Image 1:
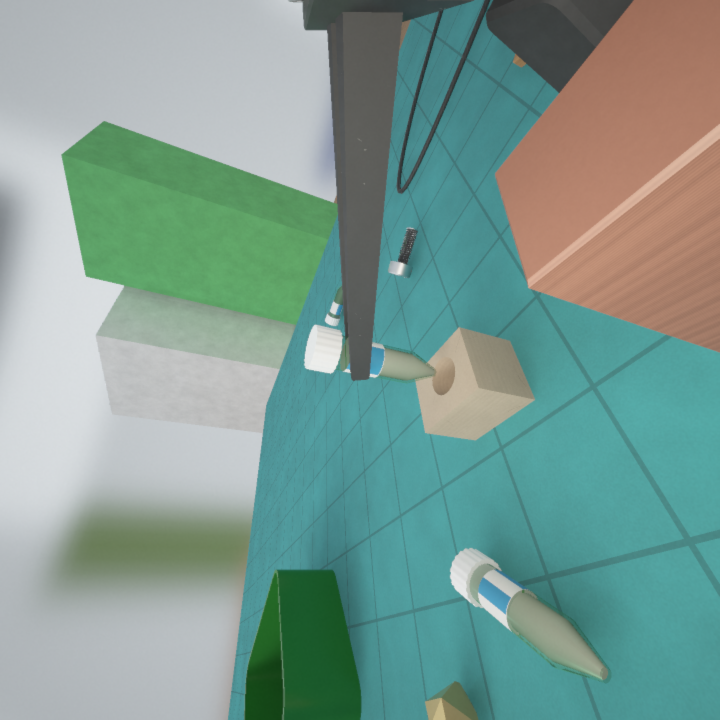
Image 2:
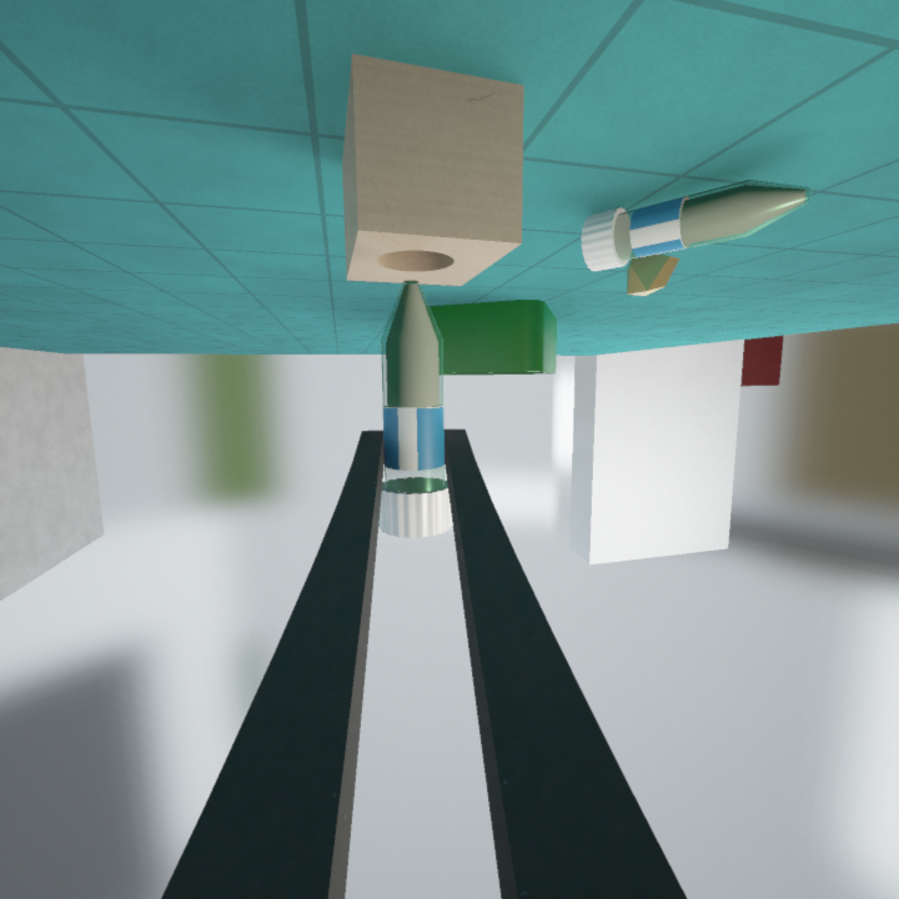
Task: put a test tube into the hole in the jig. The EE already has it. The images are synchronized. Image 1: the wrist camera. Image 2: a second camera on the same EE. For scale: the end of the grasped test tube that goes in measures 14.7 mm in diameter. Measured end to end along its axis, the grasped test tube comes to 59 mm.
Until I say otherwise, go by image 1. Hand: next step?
It's lined up and straight, so slide it straight in.
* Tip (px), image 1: (434, 372)
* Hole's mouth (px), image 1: (443, 375)
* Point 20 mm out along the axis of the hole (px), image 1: (405, 367)
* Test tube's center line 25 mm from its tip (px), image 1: (385, 362)
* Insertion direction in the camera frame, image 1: [0.93, 0.20, 0.32]
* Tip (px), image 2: (410, 281)
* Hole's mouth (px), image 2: (415, 261)
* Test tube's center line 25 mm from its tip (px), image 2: (413, 389)
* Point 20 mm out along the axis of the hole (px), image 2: (416, 349)
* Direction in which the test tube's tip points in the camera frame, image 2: [-0.01, -0.99, -0.13]
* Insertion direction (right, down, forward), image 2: [-0.01, -0.99, -0.13]
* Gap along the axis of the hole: 0.0045 m
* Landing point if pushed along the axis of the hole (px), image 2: (410, 262)
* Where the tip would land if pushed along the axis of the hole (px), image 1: (442, 374)
